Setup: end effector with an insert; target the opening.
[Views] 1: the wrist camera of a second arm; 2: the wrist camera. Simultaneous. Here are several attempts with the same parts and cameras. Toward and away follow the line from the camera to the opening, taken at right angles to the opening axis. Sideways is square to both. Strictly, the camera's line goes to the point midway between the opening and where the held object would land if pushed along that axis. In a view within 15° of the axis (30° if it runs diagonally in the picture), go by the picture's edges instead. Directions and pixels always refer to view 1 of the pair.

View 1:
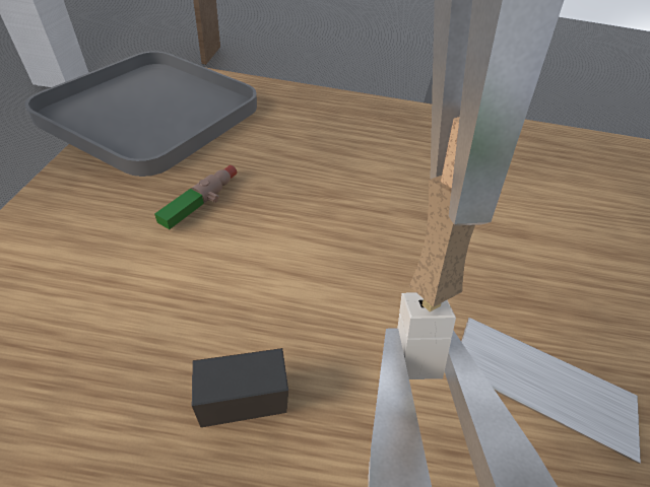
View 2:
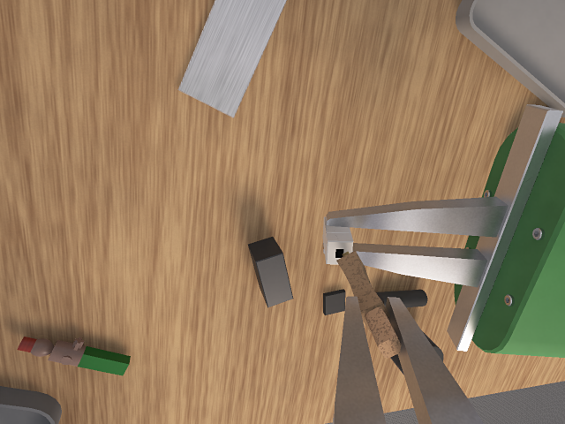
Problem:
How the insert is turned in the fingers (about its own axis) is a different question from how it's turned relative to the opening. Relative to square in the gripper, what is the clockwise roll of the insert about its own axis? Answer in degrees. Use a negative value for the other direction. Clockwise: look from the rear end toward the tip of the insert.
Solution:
-30

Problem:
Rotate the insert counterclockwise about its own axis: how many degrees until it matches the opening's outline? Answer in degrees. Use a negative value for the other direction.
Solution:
-30

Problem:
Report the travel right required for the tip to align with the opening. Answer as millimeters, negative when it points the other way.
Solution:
-1.0

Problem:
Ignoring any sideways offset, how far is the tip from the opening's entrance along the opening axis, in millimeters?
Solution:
1.6 mm

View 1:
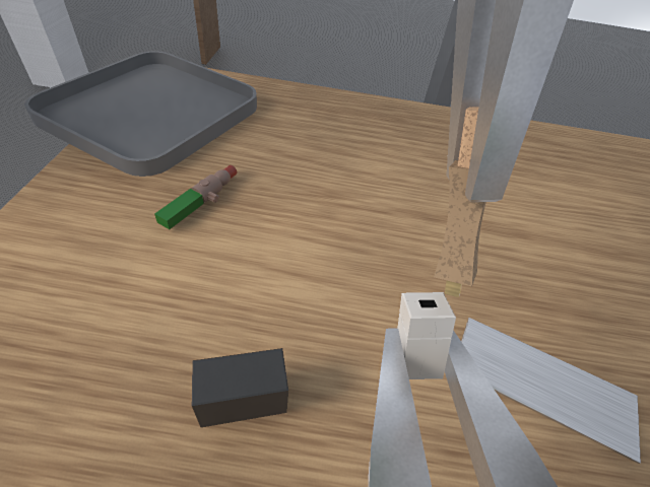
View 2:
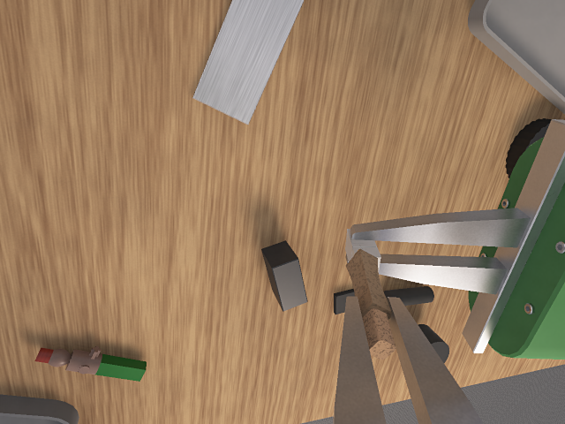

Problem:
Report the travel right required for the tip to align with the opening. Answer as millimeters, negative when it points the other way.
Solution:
-6.0

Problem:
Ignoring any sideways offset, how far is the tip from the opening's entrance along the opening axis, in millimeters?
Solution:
0.3 mm

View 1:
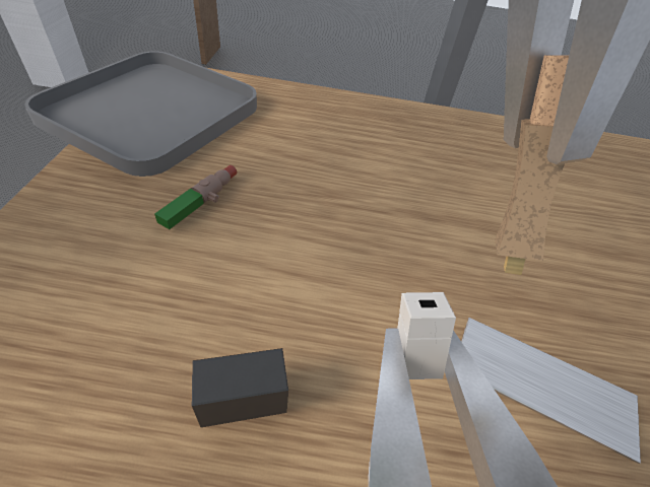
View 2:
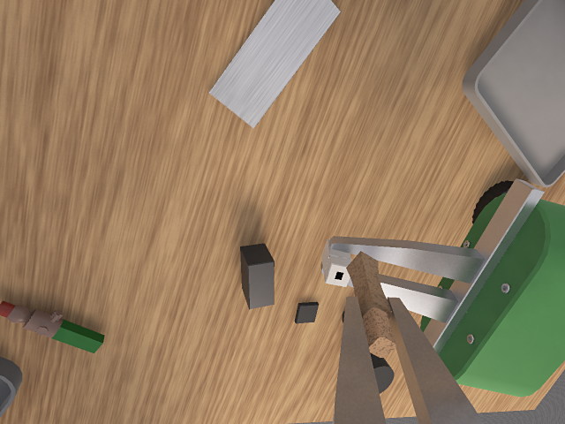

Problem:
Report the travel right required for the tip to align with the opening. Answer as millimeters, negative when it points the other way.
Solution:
-18.7

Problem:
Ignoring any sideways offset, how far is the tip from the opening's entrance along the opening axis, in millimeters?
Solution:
11.7 mm

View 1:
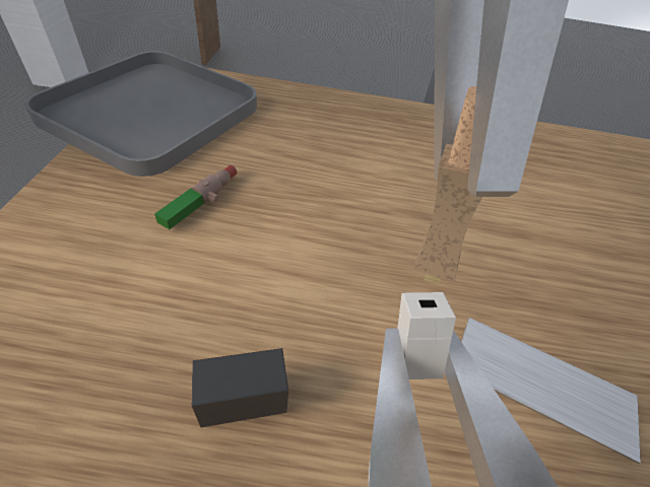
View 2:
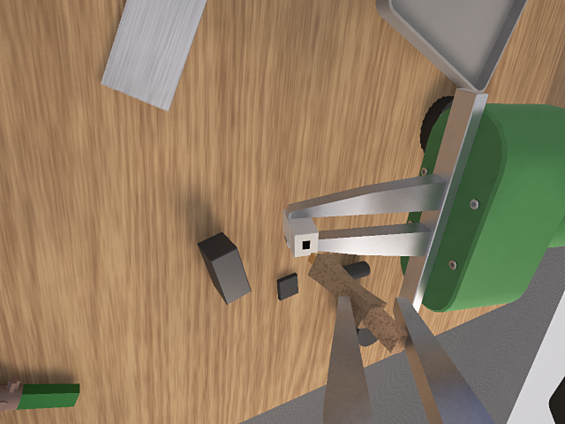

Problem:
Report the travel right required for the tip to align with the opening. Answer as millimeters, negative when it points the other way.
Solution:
-0.1

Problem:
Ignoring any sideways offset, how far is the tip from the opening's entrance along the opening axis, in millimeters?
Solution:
8.5 mm

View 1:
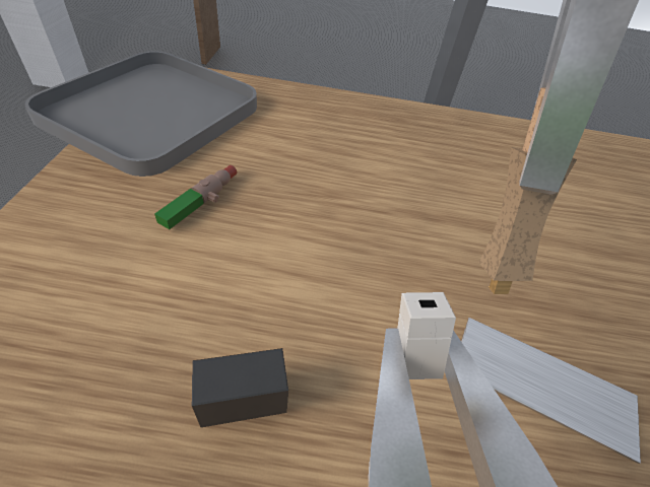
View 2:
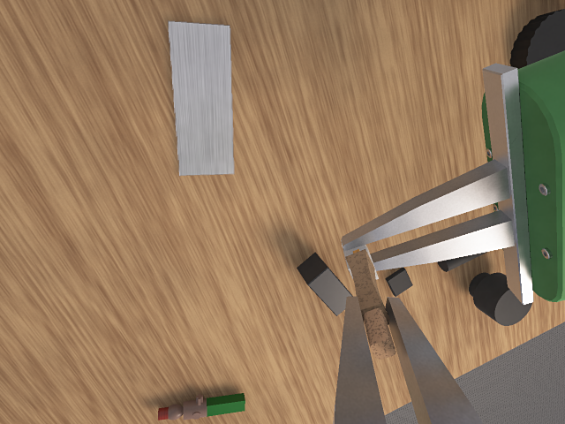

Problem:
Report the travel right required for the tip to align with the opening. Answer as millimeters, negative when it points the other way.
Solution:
-16.7

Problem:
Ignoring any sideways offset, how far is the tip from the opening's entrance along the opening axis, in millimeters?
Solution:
5.5 mm

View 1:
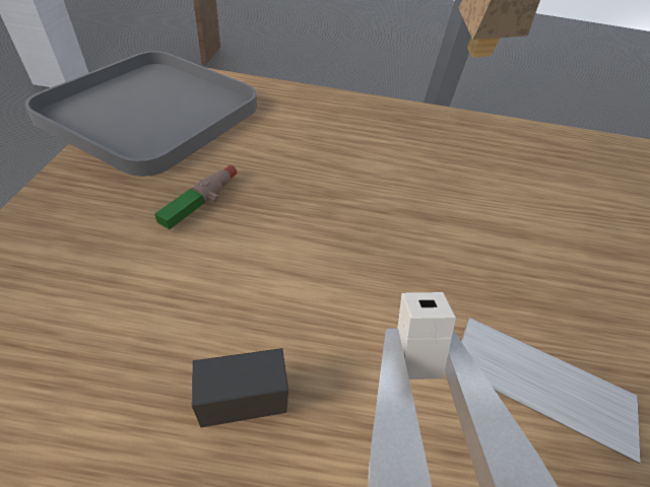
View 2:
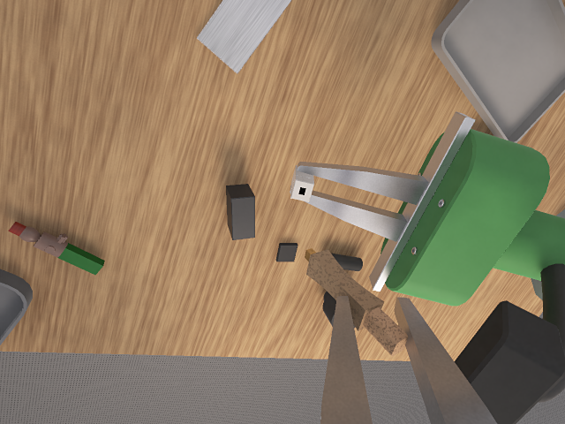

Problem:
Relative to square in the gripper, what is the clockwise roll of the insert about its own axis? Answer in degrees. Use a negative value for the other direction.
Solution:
9

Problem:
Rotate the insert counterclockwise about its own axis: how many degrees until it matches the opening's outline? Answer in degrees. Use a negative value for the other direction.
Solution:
-7

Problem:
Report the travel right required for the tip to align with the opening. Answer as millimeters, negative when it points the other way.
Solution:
-1.8

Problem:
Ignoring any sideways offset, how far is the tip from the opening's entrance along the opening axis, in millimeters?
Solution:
62.3 mm
